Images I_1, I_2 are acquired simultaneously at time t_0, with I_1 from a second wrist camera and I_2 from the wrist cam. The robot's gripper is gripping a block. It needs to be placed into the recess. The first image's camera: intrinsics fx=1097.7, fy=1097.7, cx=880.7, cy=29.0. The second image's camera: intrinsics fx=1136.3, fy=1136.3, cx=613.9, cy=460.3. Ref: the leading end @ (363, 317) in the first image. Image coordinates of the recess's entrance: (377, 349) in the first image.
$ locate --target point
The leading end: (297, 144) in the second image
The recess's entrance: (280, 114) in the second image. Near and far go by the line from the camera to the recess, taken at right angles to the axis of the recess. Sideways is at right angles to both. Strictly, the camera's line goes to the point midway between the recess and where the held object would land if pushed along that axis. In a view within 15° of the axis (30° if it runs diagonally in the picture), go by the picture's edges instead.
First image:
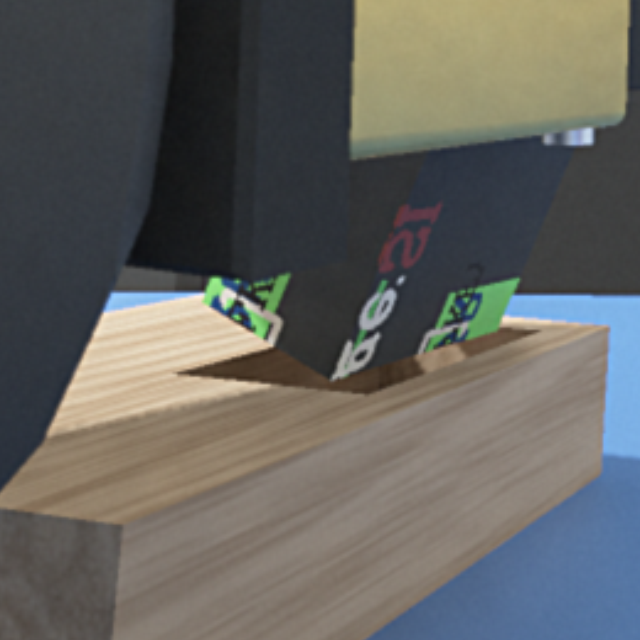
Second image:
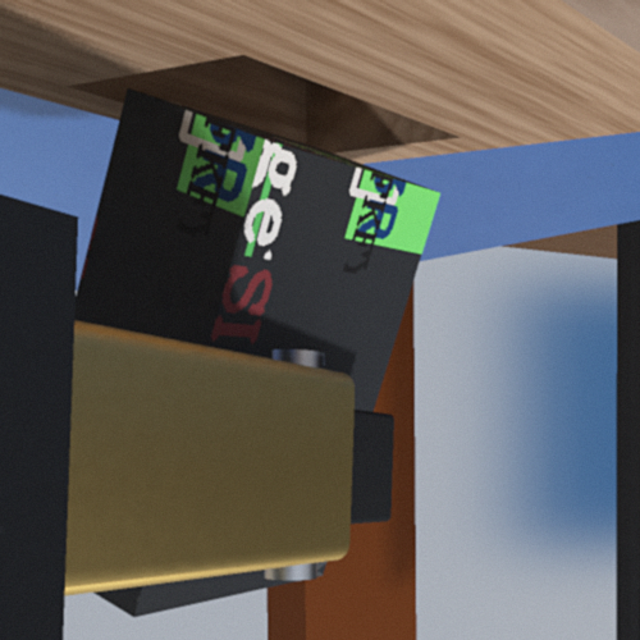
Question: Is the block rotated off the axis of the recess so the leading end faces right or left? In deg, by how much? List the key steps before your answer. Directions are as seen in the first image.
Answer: Leading end at (363, 317)
20 mm back along its center line: (423, 176)
If it were straight, that would be at (375, 163)
The difference has a component of 48.3 px right
At about 8.35 px/mm, that's 48.3 / 8.35 = 5.8 mm
Its tail end leans asin(5.8 / 20) = 17° that way, so its leading end points left
So: left, 17°
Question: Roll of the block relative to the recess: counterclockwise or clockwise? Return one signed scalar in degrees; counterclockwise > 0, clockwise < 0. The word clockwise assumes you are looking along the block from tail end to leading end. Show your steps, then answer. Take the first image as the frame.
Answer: Across its leading end, its midline runs from (304, 284) to (423, 353)
Matched to the recess, that would run from (302, 284) to (425, 352)
So it's rolled about 2° clockwise
So: -2
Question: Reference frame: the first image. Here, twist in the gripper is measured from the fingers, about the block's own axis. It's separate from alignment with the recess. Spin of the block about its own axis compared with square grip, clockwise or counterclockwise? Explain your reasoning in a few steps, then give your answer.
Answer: Across its leading end, its midline runs from (304, 284) to (423, 353)
Square in the fingers, that would run from (310, 283) to (418, 354)
So it's rolled about 5° counterclockwise
So: counterclockwise
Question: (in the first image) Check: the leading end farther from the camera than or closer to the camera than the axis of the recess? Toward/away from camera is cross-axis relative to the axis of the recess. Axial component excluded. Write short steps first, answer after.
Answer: The first image: leading end at (363, 317), recess at (377, 349)
The second image: leading end at (297, 144), recess at (280, 114)
Let g be the gap along the axis, d the offset away from the first image's camera, and s the offset to the right in the first image
s ≈ -2.0 mm
In the first image it looks 4.1 mm out along the axis: 0.98 g + 0.2 d = 4.1
In the second image it looks 1.9 mm across the axis (right is positive): 0.98 d - 0.21 s = 1.9
Solving: g = 3.9 mm, d = 1.5 mm
So: farther
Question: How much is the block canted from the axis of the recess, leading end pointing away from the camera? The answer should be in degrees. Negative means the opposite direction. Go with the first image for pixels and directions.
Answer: 13
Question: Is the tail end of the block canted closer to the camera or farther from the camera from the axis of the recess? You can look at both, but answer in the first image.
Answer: closer
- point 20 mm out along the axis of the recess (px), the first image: (389, 193)
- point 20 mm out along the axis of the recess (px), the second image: (282, 283)
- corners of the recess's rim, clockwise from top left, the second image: (65, 86), (243, 54), (461, 137), (306, 156)
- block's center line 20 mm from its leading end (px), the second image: (252, 306)
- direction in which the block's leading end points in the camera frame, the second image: [0.33, -0.92, -0.20]
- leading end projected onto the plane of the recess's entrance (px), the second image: (297, 111)
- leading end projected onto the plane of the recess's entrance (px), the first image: (360, 348)
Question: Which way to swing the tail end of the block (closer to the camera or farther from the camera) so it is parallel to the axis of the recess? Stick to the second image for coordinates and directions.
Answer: closer
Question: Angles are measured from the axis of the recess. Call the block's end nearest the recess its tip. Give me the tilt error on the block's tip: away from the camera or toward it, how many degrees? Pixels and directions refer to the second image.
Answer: Toward the camera, 14°
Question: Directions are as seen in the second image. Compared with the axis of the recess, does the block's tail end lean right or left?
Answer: left
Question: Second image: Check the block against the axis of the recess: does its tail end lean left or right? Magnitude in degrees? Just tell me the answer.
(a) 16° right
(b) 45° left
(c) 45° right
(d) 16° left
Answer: d
